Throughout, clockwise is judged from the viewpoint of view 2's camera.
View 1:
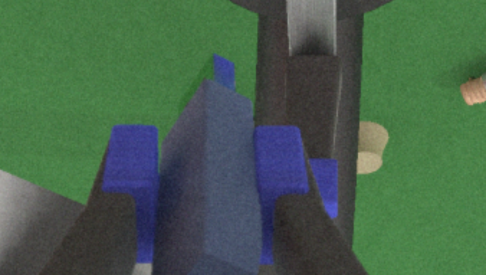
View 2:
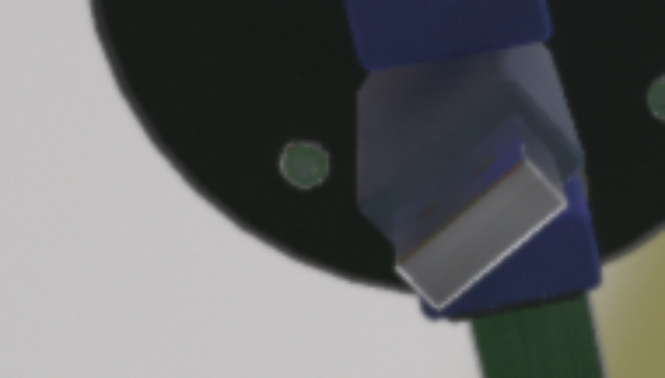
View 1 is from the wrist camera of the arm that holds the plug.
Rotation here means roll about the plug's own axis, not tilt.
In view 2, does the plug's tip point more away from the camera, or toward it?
toward

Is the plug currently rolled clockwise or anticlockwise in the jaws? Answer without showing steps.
anticlockwise

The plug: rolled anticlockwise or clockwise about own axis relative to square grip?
anticlockwise
